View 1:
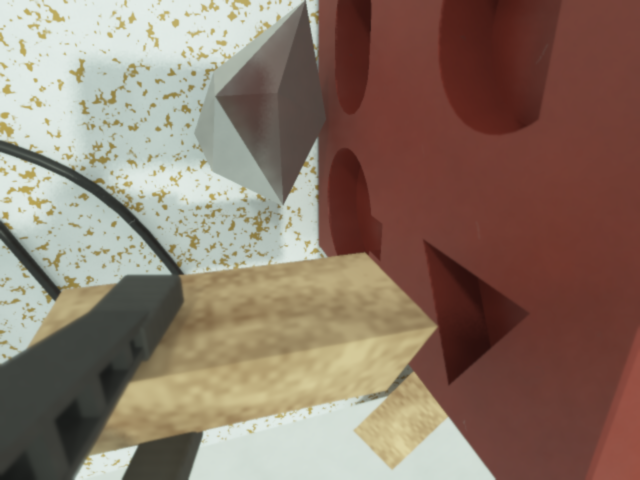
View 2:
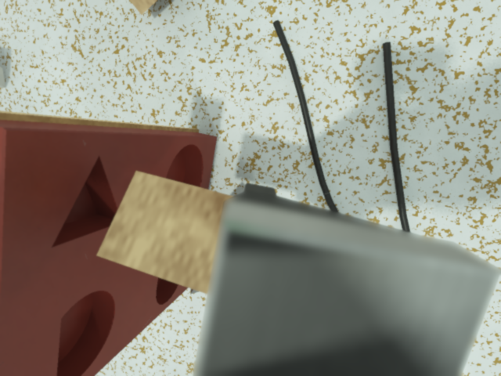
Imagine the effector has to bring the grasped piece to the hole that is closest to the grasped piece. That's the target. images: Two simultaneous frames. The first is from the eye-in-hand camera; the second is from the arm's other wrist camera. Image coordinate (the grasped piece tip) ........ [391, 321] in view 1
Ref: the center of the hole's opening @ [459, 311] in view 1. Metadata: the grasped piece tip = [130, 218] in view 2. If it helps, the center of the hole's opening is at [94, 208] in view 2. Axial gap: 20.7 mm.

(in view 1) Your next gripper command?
It's lined up and straight, so slide it straight in.
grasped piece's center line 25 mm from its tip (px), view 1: [302, 337]
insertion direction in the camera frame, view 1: [0.96, -0.11, 0.26]
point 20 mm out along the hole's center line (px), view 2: [128, 218]
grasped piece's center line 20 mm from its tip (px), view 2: [166, 229]
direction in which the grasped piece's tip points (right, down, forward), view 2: [-0.94, -0.24, 0.24]
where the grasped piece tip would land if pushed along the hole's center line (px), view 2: [95, 207]
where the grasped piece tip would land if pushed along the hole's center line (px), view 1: [458, 310]
